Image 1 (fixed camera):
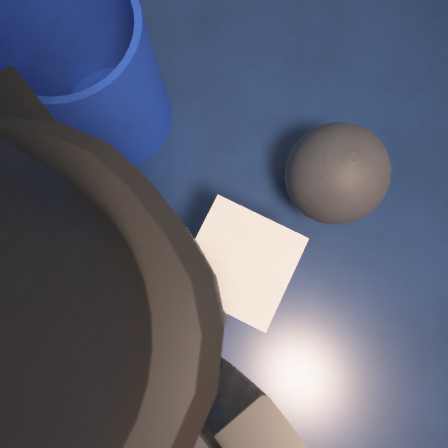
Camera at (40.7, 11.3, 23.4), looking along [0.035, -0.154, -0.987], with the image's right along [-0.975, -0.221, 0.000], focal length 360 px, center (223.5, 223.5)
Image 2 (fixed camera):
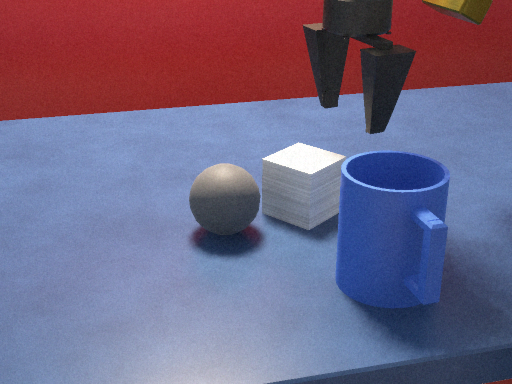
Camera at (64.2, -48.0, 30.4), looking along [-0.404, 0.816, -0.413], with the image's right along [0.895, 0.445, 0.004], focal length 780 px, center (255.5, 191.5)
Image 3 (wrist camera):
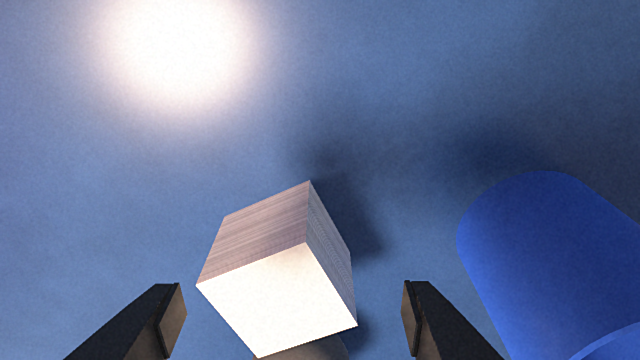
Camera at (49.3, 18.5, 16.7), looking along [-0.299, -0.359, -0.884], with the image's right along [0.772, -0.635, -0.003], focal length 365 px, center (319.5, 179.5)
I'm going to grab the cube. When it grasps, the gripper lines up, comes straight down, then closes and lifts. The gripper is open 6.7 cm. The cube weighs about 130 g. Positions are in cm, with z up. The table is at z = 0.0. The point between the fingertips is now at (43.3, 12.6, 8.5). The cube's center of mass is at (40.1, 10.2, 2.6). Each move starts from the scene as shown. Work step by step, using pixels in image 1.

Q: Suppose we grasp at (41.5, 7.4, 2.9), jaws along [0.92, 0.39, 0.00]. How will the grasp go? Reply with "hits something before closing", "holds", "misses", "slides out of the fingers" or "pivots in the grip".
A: Open fingertips: (168, 222) and (281, 201)
Their height above the table: 2.9 cm
Way in: a finger hits the ball at (294, 184).
Answer: hits something before closing

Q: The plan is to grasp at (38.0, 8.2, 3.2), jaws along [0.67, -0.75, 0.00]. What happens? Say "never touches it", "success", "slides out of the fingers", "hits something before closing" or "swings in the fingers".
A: Open fingertips: (253, 187) and (313, 290)
Their height above the table: 3.2 cm
Way in: clear.
The fingers overlap it by 2.0 cm from their tips.
They meet a corner or a slope.
That's too steep for friction to hold.
Answer: slides out of the fingers
